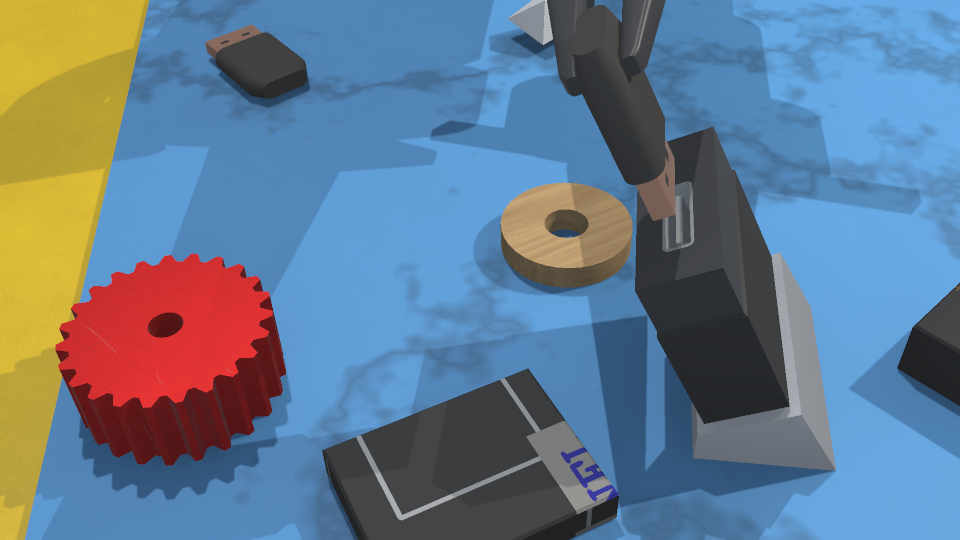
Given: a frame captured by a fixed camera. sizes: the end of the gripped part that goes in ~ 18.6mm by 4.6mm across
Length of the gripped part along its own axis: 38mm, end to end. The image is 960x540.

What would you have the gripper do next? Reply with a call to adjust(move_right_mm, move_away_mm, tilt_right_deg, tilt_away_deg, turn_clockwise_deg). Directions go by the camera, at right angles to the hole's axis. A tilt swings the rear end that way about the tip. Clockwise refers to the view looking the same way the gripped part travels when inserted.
adjust(0.1, 0.0, -1, 0, 0)

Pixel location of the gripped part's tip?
[664, 189]

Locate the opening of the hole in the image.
[677, 215]

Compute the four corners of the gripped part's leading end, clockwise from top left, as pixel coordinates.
[653, 164], [675, 158], [675, 215], [652, 222]

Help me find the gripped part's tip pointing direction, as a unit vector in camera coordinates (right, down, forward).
[0.45, 0.70, 0.56]

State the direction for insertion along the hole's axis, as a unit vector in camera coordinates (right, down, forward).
[0.46, 0.69, 0.56]

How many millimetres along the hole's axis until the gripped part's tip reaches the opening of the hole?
7.3 mm

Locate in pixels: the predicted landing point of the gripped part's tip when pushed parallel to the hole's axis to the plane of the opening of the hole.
[677, 215]
